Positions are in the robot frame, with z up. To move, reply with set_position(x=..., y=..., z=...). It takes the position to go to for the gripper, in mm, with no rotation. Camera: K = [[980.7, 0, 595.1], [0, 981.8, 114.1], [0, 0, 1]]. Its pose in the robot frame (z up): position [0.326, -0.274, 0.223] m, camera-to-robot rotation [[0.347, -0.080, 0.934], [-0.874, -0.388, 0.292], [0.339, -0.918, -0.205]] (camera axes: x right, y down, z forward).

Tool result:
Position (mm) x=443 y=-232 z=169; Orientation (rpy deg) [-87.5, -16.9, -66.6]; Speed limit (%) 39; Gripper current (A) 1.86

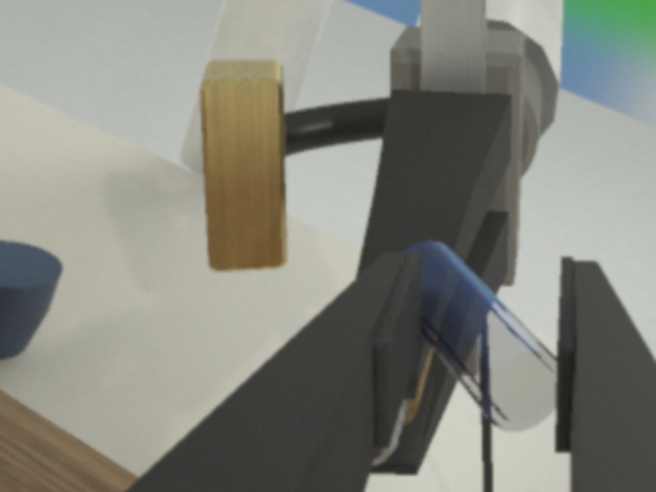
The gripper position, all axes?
x=443 y=-232 z=169
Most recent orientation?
[-87.5, -16.9, -66.6]
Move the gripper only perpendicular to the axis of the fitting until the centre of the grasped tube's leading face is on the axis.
set_position(x=445, y=-233, z=135)
